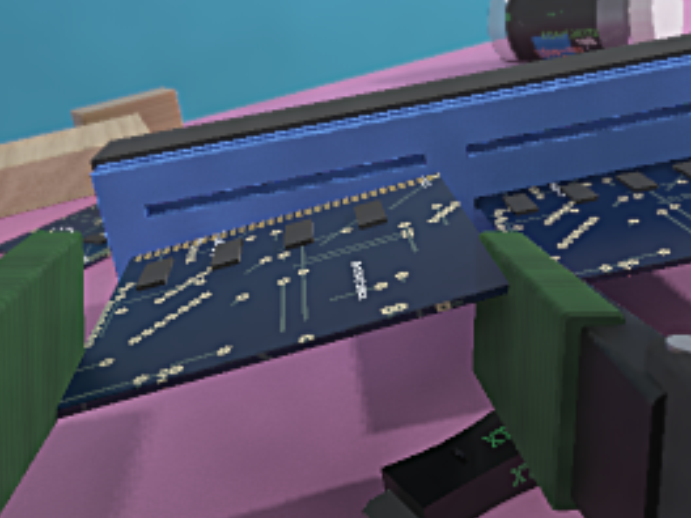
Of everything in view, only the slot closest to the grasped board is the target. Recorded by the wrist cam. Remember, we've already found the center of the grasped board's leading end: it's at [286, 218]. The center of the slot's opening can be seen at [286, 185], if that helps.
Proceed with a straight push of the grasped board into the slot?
Not yet. Roll the grasped board 5° clockwise, as seen from its rear end. Then push it straight in.

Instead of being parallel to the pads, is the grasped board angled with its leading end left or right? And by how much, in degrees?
0°

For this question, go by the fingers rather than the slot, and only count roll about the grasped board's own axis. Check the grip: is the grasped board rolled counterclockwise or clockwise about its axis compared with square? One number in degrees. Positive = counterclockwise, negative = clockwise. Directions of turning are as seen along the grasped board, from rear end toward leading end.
17
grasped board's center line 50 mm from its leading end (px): [284, 326]
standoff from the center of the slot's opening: 24.0 mm
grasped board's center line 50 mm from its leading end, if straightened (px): [285, 326]
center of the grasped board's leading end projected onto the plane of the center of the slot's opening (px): [286, 185]
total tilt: 0°
